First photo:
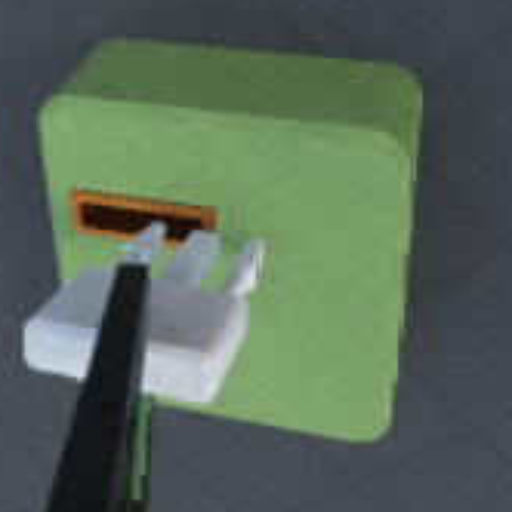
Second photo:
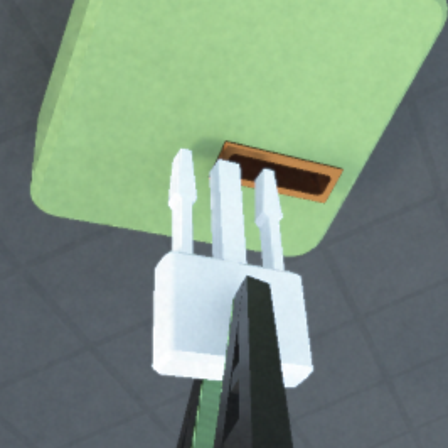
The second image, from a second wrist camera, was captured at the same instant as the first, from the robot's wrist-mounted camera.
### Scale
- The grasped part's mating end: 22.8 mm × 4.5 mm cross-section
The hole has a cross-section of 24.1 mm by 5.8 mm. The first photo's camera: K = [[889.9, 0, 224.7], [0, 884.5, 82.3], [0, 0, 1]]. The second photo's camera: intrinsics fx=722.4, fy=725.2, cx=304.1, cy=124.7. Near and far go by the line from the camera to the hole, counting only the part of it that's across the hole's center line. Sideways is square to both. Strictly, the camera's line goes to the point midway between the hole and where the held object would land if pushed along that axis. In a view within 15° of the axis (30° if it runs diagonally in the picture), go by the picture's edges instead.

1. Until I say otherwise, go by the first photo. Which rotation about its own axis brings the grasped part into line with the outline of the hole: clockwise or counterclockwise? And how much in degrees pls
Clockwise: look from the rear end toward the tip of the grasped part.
counterclockwise, 1.5 degrees
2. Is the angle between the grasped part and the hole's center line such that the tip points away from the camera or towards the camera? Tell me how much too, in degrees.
away, 14.1 degrees
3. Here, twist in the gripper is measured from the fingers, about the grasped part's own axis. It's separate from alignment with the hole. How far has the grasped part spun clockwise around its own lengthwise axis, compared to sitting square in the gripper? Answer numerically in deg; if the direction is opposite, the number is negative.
0.0
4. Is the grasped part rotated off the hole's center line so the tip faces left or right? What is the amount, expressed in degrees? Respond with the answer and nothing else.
right, 6.4 degrees
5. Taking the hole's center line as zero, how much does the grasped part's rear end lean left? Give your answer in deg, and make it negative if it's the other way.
6.4
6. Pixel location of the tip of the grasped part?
[206, 243]
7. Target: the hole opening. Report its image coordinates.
[141, 223]
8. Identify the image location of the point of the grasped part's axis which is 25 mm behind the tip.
[160, 303]
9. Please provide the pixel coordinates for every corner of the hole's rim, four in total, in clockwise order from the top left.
[78, 201], [203, 219], [205, 245], [81, 227]
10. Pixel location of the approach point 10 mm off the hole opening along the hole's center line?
[121, 256]
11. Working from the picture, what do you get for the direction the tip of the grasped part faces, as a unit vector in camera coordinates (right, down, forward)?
[0.26, -0.20, 0.95]
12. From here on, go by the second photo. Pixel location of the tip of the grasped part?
[224, 166]
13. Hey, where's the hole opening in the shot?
[278, 175]
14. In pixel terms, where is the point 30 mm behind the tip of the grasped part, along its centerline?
[231, 299]
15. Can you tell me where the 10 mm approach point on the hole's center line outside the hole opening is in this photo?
[288, 205]
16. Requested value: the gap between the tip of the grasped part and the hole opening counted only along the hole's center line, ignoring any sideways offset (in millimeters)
2.1 mm
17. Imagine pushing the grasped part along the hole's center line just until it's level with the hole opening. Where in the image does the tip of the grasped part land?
[222, 160]
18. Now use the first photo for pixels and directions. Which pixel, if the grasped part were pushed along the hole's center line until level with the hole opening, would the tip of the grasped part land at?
[210, 235]
